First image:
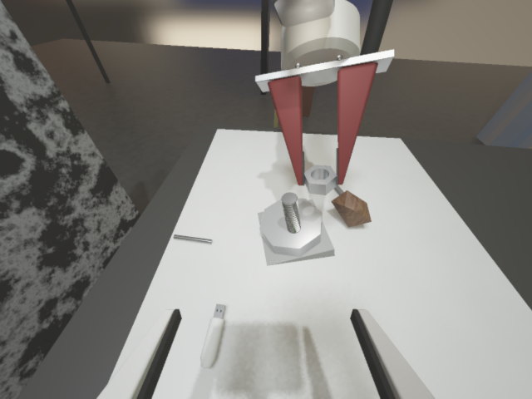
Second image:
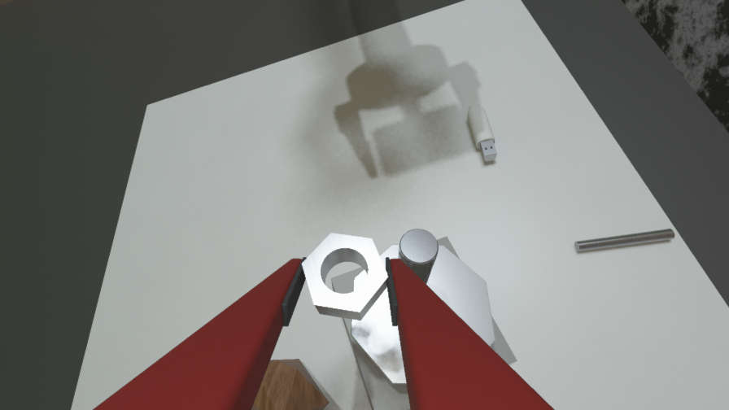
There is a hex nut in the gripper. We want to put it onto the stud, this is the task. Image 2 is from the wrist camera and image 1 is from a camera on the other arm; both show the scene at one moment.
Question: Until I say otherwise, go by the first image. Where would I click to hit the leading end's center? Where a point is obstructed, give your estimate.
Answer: [320, 185]

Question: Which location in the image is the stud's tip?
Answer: [289, 197]

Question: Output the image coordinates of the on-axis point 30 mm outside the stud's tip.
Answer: [285, 174]

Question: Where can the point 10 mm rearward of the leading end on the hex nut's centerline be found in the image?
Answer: [319, 177]

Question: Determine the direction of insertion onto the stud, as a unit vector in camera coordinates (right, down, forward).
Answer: [0.19, 0.65, 0.74]

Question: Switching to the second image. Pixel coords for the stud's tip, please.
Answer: [419, 245]

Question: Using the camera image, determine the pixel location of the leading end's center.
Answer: [346, 282]

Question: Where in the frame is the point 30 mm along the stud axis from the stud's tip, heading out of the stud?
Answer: [428, 204]

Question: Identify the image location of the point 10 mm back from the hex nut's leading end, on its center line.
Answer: [345, 273]

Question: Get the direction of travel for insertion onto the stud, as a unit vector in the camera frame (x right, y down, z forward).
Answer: [0.04, 0.53, 0.84]

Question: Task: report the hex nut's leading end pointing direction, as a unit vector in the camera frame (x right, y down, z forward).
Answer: [0.02, 0.51, 0.86]

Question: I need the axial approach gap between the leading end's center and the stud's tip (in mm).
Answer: 1.6

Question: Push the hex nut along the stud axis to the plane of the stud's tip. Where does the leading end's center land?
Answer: [347, 283]

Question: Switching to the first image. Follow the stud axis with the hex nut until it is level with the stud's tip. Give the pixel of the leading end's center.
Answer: [320, 186]

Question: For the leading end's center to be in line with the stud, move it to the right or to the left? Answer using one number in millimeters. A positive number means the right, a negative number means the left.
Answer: -29.7

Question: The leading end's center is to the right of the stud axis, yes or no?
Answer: yes

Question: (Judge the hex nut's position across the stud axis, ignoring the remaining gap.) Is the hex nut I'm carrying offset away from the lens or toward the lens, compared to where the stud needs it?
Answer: It's offset away from the lens.

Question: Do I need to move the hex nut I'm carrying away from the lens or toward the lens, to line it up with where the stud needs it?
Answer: I need to move it toward the lens.
